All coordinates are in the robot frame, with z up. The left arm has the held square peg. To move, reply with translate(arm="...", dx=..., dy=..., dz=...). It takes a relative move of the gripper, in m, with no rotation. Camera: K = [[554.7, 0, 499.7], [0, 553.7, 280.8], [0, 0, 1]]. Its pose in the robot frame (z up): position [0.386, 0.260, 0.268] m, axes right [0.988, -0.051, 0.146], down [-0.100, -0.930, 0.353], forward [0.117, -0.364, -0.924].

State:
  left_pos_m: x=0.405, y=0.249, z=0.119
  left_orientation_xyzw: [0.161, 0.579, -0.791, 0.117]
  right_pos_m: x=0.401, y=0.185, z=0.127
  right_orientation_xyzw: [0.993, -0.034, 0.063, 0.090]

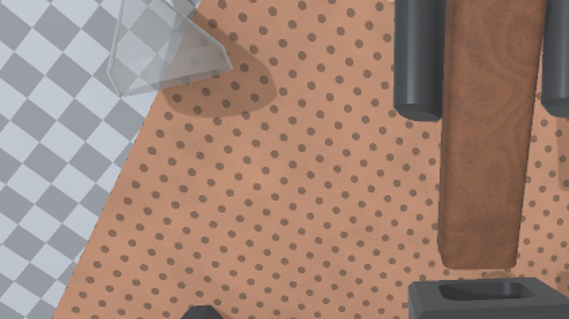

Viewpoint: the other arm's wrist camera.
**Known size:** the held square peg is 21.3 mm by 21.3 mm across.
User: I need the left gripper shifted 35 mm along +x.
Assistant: translate(arm="left", dx=0.035, dy=0.000, dz=0.000)
